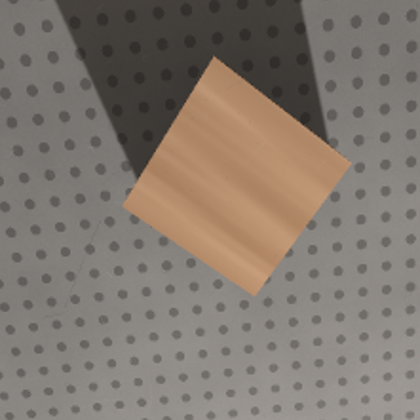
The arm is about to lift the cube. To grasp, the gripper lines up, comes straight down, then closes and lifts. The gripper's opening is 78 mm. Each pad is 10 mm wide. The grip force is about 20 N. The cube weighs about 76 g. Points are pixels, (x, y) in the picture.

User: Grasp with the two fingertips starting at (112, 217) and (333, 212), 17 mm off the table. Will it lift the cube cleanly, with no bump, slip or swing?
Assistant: No
